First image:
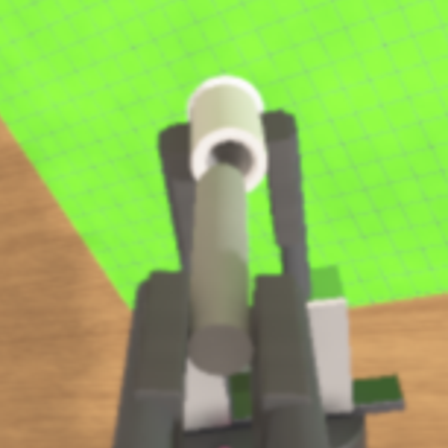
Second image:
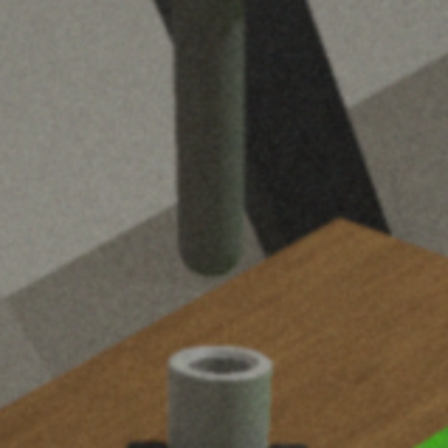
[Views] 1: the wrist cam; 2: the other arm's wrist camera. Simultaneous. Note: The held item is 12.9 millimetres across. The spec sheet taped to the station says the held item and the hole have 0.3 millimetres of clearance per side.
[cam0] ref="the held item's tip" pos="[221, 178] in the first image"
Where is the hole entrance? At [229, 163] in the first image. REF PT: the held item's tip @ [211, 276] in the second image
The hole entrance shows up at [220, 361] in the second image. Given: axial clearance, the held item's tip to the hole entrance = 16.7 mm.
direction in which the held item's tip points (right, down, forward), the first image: [0.01, -0.52, 0.85]
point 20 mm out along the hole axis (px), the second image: [222, 264]
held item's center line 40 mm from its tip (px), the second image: [208, 61]
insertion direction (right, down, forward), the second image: [-0.02, 0.92, 0.39]
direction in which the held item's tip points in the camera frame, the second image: [0.02, 0.91, 0.41]
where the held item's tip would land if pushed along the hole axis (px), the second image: [209, 355]
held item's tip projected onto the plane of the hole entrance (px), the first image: [219, 152]
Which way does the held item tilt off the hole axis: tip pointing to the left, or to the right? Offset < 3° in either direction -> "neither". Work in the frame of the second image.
neither
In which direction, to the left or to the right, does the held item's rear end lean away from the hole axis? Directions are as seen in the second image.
left
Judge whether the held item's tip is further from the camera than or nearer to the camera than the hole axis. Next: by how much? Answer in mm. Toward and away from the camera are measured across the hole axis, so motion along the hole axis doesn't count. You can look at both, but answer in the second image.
further, 3.8 mm
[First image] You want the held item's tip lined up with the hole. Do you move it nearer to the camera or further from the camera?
further
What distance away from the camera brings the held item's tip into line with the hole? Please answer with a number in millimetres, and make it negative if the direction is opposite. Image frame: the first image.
3.7
